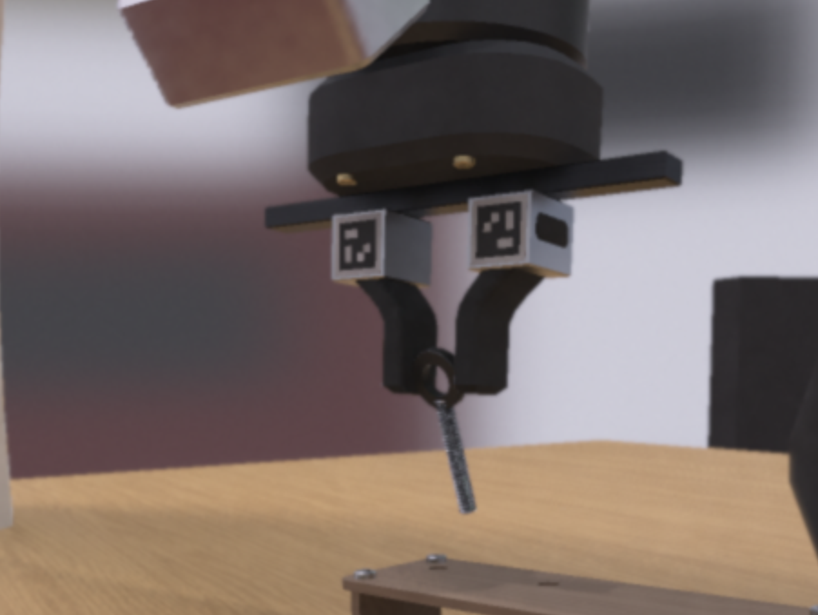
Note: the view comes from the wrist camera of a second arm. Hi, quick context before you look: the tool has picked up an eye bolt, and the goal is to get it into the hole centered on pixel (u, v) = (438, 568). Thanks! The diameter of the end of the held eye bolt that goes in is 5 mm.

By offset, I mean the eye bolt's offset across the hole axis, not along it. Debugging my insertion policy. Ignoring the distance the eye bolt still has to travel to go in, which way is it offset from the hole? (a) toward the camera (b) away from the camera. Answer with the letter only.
b

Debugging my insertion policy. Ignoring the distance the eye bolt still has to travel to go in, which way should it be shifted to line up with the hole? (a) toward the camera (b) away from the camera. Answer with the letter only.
a

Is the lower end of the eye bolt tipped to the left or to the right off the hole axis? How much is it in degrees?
11° right

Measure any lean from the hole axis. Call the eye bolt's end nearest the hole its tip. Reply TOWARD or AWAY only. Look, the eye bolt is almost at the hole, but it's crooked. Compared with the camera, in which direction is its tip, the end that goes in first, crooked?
AWAY

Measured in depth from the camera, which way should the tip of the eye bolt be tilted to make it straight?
Toward the camera

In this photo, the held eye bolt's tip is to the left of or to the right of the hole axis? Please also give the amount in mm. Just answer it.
8.2 mm right
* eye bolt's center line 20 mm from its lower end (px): (452, 442)
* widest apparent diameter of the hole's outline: 20 px
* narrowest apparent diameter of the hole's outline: 4 px
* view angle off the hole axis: 79°
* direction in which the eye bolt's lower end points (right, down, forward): [0.23, 0.87, 0.43]
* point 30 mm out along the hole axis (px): (436, 452)
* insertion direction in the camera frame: [0.03, 0.98, 0.20]
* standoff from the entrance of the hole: 13.0 mm
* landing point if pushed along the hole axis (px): (469, 558)
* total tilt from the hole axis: 19°
